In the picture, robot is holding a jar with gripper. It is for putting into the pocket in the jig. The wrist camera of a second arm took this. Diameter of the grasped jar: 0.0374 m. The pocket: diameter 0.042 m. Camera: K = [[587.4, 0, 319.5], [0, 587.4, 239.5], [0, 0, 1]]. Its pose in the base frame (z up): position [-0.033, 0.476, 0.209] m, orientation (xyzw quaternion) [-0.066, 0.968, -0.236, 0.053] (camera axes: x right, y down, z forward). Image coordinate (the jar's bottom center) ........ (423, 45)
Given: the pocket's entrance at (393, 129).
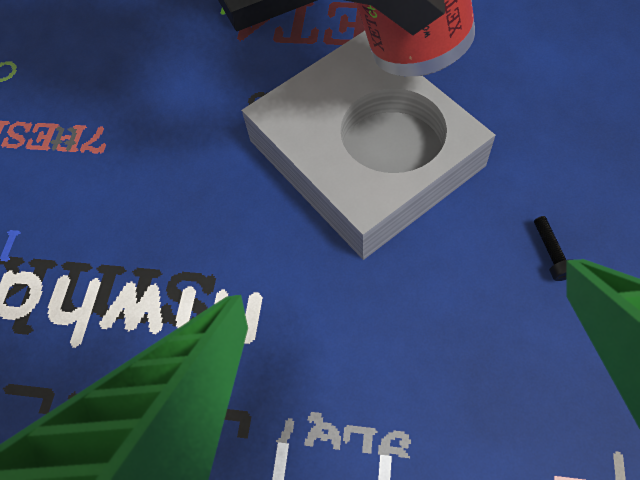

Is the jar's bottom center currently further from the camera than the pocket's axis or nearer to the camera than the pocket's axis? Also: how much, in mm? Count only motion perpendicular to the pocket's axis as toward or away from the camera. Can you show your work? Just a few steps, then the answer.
Bottom at (423, 45), pocket at (393, 129)
Gap along the axis ≈ 27.3 mm
Pushed straight in, it lands at (418, 95)
Its miss has a component of 34.7 px further from the camera
Scale that way ≈ 1.95 px/mm
Offset = 34.7 / 1.95 = 17.8 mm
So: Further, 17.8 mm
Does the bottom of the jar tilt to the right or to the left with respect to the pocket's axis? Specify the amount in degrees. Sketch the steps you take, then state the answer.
Bottom at (423, 45)
10 mm back along its center line: (418, 22)
If it were straight, that would be at (426, 23)
The difference has a component of 7.6 px to the left
At about 2.86 px/mm, that's 7.6 / 2.86 = 2.7 mm
Its top leans asin(2.7 / 10) = 16° that way, so its bottom points to the right
So: Right, 16°
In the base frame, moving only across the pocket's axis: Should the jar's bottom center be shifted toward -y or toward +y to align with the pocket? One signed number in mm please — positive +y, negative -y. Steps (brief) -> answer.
Move to the right ≈ -8.8 mm, along [-1.00, -0.02, 0.00]
Move further from the camera ≈ -17.8 mm, along [0.02, -1.00, 0.00]
y: -8.8 × -0.02 + -17.8 × -1.0 = 18.0 mm
So: 18.0
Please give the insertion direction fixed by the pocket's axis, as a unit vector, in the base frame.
[0.00, 0.00, -1.00]
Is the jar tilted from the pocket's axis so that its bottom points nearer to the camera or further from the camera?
Nearer
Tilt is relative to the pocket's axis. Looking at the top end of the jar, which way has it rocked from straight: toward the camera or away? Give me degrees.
Away from the camera, 6°
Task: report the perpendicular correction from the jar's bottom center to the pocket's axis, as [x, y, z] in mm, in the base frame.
[8.4, 18.0, 0.0]
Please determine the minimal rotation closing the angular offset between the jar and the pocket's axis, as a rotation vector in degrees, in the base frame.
[-5, -15, 0]
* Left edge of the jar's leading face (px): (379, 52)
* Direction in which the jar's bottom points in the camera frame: [0.32, 0.56, 0.77]
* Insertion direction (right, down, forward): [0.07, 0.46, 0.88]
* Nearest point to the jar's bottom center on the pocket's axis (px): (396, 80)
